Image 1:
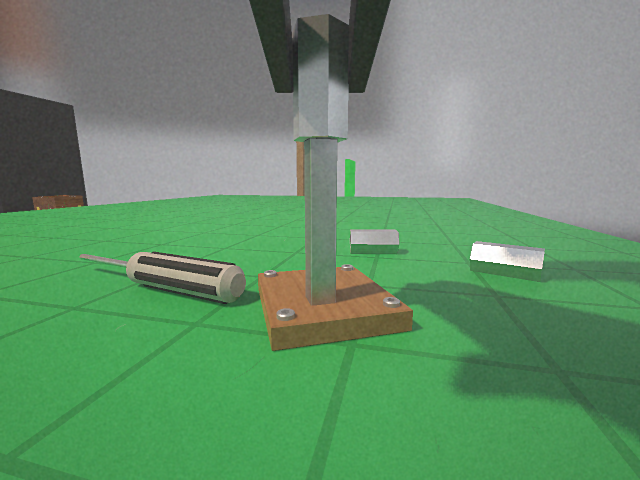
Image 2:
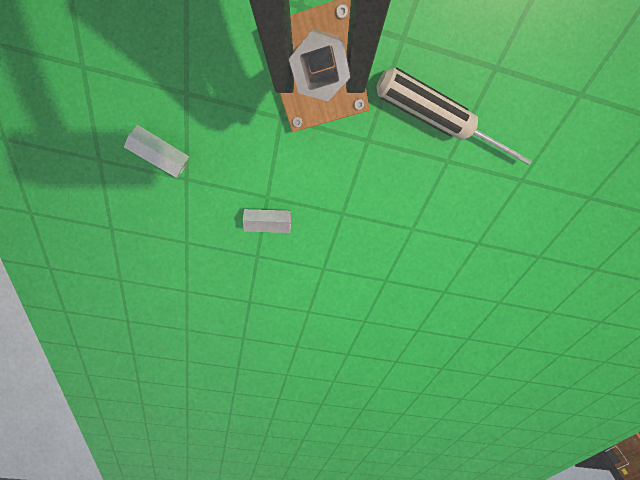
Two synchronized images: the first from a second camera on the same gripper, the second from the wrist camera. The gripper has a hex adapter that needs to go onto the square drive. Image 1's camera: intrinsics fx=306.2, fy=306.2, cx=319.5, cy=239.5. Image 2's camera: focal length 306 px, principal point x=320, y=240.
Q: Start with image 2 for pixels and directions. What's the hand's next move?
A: It's lined up and straight, so guide it straight on.
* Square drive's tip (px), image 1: x=320, y=140
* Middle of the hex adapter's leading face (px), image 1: x=320, y=140
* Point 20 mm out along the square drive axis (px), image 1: x=320, y=77
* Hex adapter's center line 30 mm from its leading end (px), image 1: x=320, y=43
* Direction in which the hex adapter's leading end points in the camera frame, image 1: [0.00, 0.98, 0.19]
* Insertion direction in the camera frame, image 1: [0.00, 0.98, 0.19]
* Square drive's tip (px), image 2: x=319, y=56
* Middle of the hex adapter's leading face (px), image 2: x=319, y=56
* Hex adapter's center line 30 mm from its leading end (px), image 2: x=319, y=66
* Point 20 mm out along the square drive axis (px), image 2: x=319, y=62
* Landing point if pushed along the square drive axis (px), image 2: x=319, y=56
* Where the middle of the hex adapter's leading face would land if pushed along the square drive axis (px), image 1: x=320, y=140
